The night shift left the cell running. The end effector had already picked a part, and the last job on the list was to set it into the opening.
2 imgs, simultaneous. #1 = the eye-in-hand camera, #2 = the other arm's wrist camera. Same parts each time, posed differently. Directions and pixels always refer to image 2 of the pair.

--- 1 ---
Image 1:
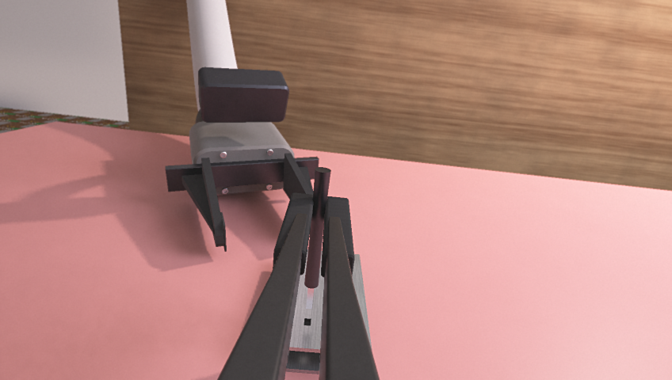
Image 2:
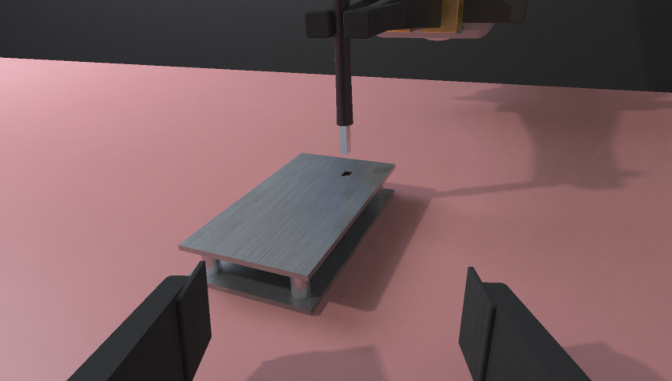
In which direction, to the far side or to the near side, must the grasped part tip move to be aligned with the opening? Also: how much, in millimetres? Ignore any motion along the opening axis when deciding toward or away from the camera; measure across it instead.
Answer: 0 mm

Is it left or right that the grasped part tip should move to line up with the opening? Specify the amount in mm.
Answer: 0 mm
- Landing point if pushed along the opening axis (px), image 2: (346, 173)

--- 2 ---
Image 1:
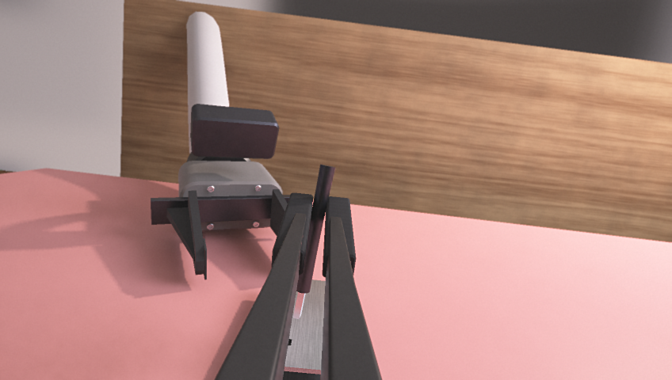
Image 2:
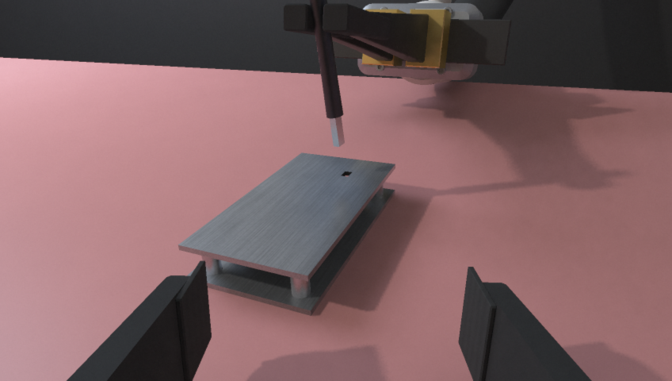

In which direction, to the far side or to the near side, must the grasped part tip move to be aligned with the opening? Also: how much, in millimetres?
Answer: 1 mm to the near side

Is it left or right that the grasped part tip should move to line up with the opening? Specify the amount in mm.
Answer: 2 mm right
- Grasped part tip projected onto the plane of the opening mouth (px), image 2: (340, 173)

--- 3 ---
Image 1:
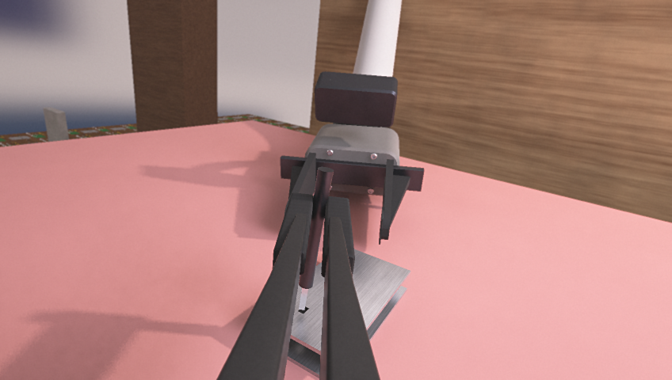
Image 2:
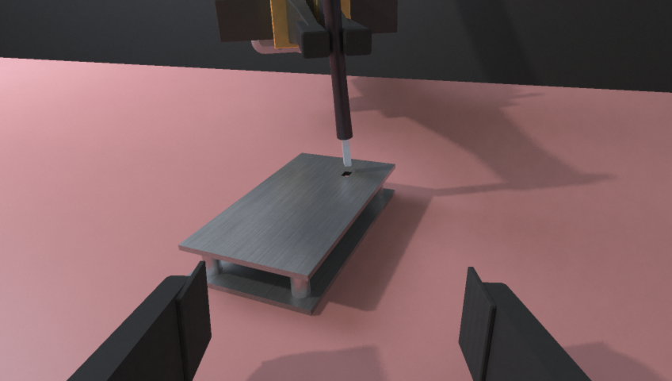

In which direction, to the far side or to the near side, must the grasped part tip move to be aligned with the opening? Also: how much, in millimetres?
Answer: 2 mm to the near side

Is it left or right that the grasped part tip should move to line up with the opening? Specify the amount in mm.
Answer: 0 mm
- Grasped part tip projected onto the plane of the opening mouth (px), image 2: (347, 171)

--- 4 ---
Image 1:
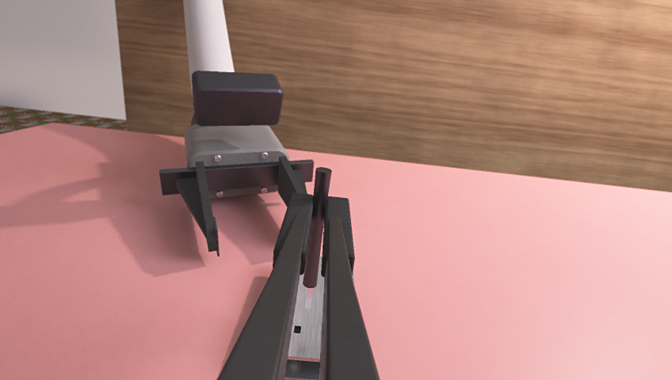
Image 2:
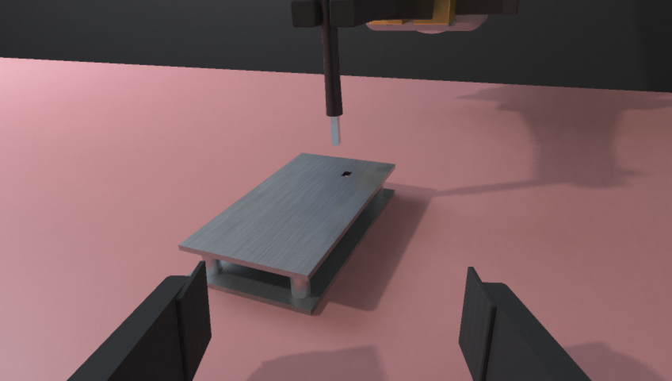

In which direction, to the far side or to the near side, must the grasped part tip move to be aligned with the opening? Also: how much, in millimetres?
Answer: 0 mm

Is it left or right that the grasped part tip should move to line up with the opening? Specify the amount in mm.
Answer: 3 mm right
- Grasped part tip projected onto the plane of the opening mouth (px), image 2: (337, 174)
